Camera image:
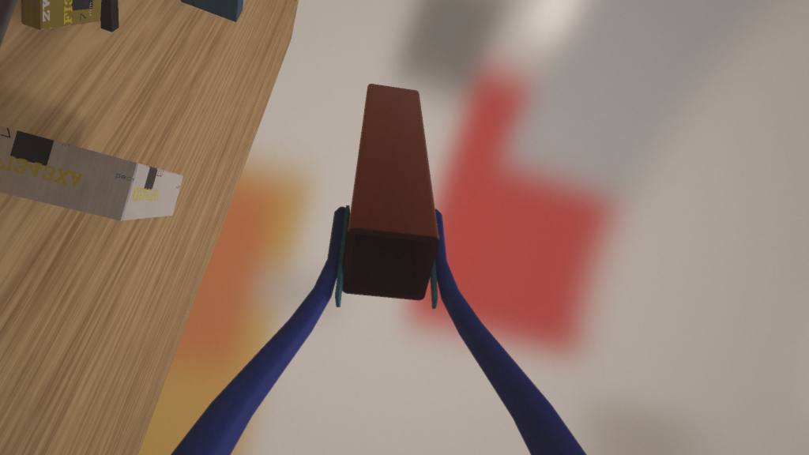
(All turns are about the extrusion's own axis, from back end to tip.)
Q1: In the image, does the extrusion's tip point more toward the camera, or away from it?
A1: away

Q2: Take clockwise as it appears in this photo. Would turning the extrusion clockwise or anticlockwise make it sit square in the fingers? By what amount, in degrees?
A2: anticlockwise, 7°
